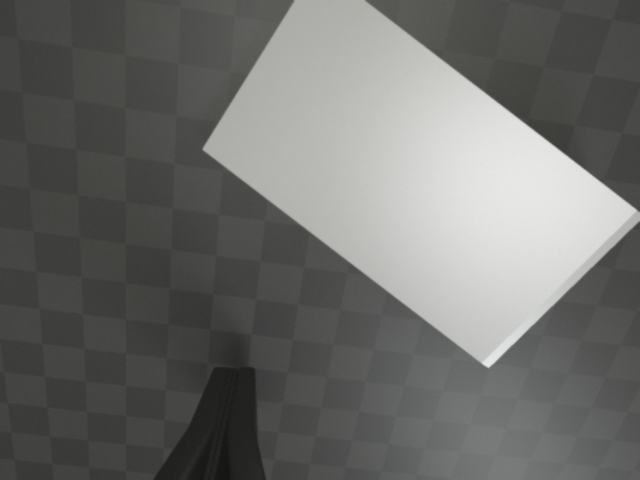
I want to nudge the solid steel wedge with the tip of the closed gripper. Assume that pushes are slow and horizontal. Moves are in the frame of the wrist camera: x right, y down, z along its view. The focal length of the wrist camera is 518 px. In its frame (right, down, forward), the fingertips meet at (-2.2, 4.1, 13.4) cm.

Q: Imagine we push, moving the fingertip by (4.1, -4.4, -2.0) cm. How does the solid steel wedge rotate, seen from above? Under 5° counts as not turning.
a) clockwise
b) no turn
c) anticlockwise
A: b
